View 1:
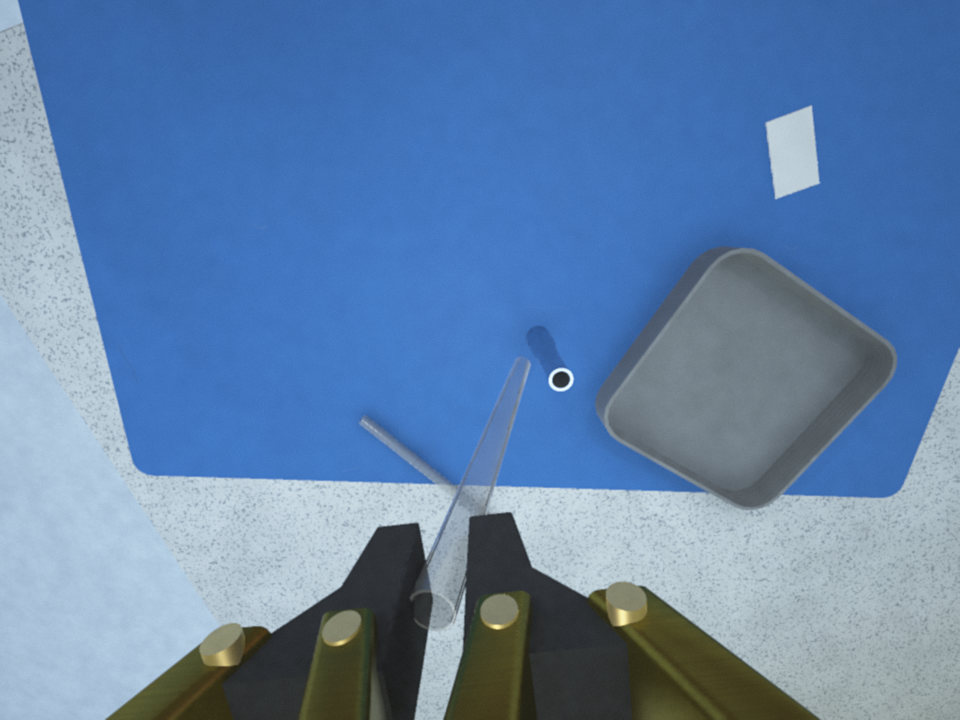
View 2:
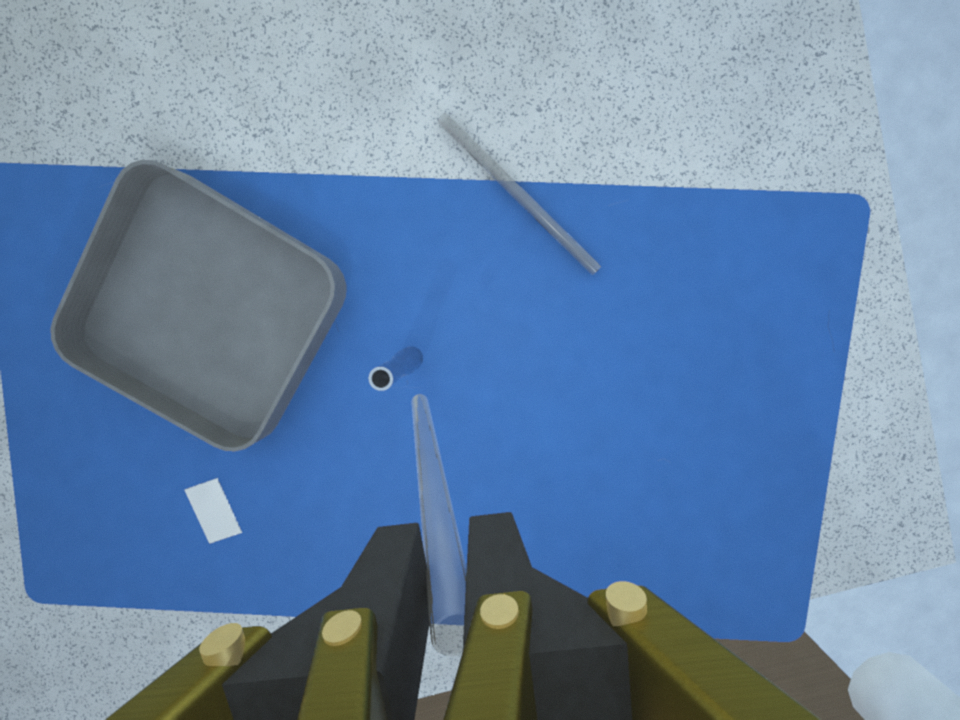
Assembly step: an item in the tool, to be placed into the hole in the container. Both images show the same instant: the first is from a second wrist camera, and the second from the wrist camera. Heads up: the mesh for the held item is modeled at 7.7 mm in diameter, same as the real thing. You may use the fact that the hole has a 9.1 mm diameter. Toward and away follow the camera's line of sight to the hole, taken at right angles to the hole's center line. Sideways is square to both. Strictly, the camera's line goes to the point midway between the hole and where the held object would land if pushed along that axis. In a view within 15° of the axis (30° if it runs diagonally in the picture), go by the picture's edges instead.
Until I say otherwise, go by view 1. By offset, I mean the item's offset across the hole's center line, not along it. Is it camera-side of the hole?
Yes.
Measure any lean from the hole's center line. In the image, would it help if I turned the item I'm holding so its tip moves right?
No
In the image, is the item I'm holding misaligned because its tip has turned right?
Yes
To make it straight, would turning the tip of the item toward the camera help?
Yes
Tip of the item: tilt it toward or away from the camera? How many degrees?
Toward, 7°
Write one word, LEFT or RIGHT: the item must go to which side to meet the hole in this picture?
RIGHT
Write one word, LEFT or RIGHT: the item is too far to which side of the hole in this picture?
LEFT
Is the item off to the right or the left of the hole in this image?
The left
